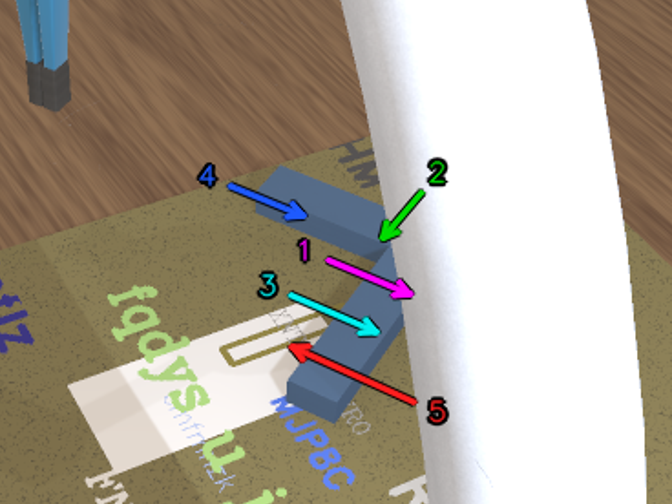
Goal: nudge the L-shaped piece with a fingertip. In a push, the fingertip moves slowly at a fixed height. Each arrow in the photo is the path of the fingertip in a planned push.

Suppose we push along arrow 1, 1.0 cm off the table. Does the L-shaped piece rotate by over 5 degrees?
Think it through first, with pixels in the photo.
The push goes from [328, 260] to [409, 294].
In the photo, it goes mostly right.
The center of mass is at [358, 275]. Projected to the push's height, it's at [359, 271].
The push's line passes through the center of mass.
Pushing right, through the center of mass, slides it with almost no turn.
Answer: No.
